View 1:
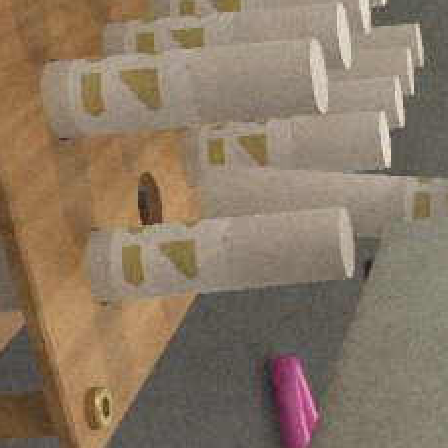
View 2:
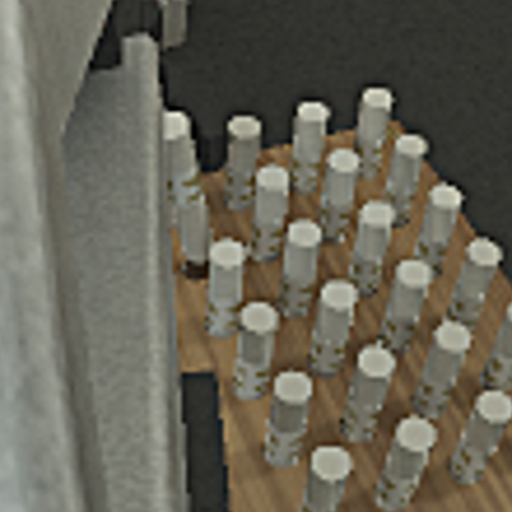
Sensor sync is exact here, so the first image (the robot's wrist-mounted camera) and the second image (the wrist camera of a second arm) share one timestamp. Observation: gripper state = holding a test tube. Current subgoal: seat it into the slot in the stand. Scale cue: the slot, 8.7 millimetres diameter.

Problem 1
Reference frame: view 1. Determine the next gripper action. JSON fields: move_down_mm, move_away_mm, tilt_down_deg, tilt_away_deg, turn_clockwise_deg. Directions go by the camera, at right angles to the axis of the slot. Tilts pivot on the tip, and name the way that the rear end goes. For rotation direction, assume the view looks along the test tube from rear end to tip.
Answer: {"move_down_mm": 0.6, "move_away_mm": 0.1, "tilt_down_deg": -9, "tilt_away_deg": -7, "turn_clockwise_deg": 0}
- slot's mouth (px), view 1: (150, 205)
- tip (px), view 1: (204, 196)
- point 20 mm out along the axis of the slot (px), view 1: (309, 190)
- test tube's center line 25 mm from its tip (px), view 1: (404, 207)
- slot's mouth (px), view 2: (196, 268)
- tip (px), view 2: (199, 250)
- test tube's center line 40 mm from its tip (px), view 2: (176, 153)
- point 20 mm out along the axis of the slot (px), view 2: (198, 216)
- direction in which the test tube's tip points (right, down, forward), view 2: [0.10, 0.58, 0.81]
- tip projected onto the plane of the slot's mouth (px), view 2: (198, 267)
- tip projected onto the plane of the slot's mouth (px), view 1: (149, 201)
